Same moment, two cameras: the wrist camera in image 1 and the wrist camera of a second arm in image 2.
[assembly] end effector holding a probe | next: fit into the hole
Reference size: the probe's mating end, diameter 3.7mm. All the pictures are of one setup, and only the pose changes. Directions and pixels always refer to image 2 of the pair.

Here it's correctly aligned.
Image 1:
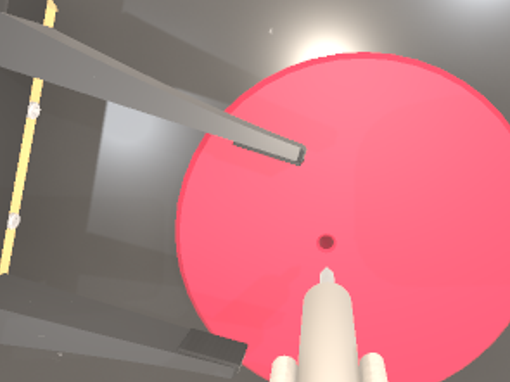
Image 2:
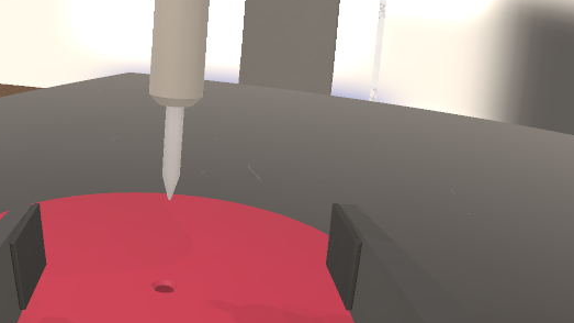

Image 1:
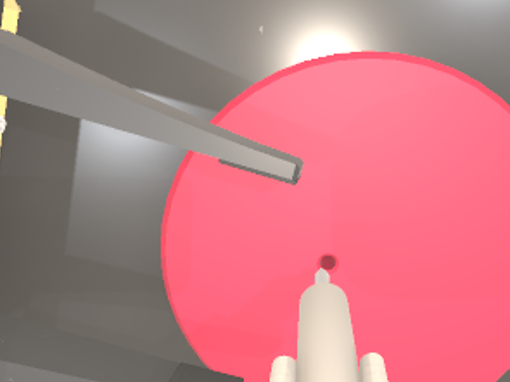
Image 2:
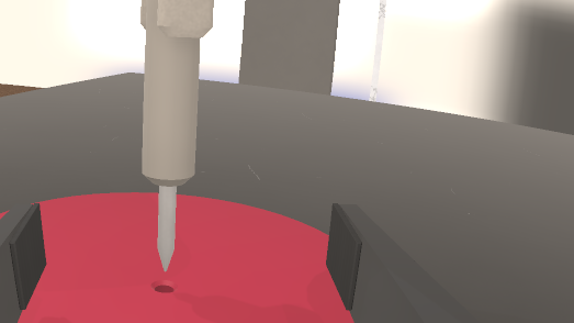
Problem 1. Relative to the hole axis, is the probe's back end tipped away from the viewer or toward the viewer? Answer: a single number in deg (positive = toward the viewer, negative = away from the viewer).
-1
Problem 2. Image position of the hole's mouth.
(164, 286)
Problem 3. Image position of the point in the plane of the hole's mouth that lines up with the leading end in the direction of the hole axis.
(164, 290)

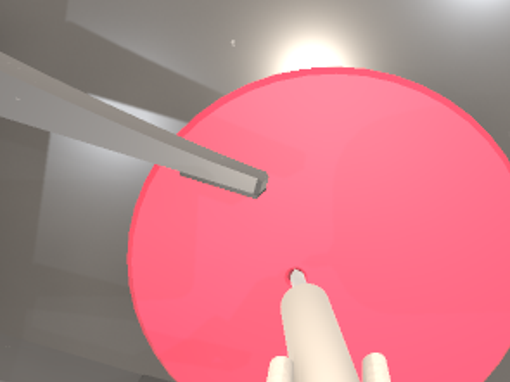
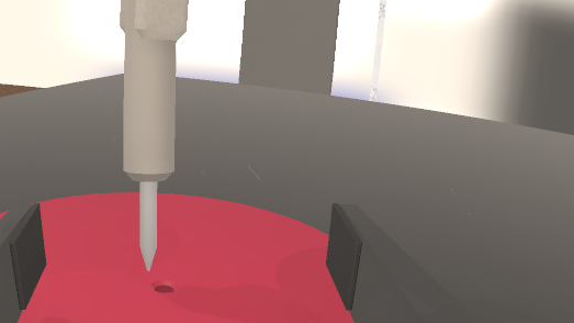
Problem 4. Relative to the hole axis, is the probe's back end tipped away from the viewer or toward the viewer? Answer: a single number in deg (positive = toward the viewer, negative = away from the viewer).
-8
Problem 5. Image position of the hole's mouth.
(164, 286)
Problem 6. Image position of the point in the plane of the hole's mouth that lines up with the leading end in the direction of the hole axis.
(147, 287)

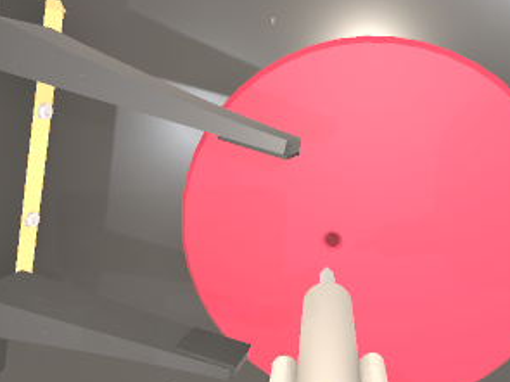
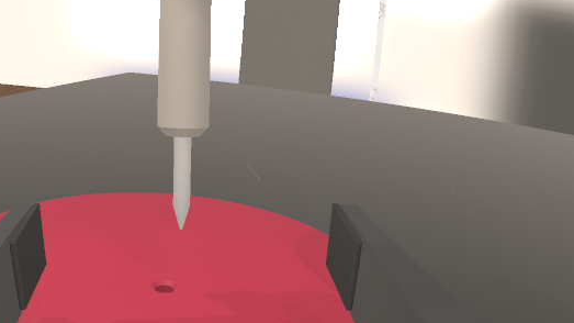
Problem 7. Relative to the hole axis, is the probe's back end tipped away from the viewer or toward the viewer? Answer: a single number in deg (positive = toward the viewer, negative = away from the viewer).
-7
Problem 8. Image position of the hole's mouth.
(164, 286)
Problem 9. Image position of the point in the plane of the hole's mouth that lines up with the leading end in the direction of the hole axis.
(177, 285)
